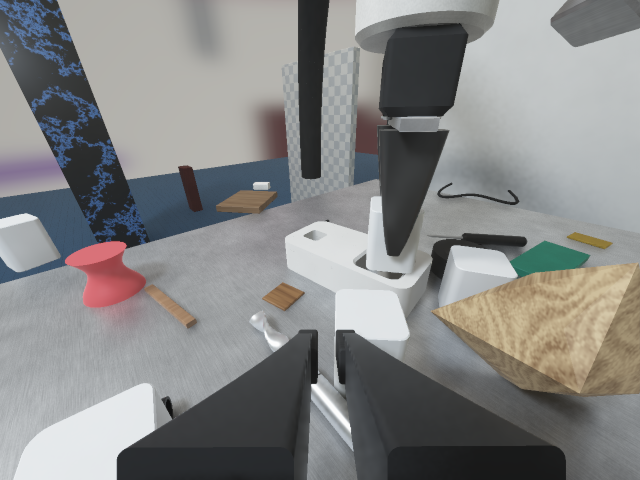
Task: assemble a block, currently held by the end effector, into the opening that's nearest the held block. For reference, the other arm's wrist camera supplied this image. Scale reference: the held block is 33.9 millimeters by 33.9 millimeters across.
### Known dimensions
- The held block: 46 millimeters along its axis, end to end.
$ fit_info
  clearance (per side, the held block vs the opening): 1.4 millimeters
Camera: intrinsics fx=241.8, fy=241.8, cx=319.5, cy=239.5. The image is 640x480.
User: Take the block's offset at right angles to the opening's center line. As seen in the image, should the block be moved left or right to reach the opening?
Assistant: Left
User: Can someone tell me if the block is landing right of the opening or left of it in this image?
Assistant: It's landing right of it.
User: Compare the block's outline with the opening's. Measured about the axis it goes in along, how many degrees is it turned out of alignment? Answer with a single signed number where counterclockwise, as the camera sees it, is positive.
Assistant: +29 degrees
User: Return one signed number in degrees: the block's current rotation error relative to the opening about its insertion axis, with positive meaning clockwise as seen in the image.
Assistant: -29
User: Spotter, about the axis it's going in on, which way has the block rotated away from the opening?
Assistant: Counterclockwise
